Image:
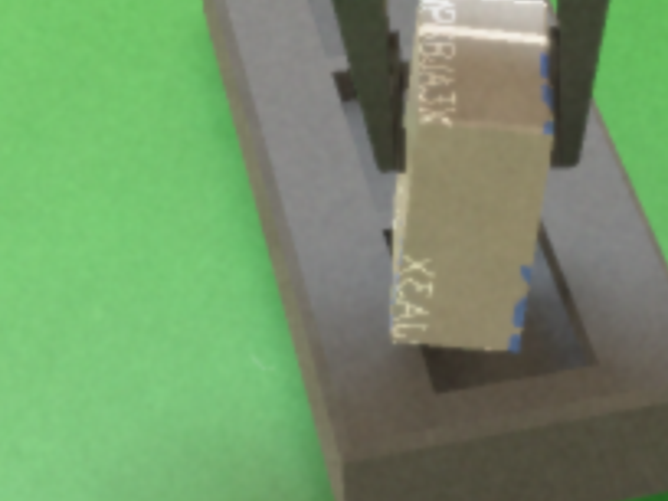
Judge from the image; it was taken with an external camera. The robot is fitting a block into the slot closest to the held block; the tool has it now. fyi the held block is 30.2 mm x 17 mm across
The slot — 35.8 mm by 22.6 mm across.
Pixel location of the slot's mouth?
[487, 295]

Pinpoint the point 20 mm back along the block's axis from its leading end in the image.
[470, 162]

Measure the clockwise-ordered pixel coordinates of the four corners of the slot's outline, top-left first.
[382, 229], [535, 204], [599, 364], [435, 394]

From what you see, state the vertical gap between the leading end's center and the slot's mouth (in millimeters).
4

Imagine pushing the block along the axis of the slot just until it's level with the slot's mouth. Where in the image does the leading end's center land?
[454, 299]

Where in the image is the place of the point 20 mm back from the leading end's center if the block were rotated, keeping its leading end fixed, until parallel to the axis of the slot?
[448, 164]

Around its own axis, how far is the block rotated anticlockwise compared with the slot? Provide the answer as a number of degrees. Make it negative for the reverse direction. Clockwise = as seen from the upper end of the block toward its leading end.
-13

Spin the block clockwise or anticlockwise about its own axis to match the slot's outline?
anticlockwise

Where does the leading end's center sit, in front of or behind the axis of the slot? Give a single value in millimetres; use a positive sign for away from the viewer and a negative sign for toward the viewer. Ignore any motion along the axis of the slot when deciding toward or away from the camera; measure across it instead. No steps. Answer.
-1
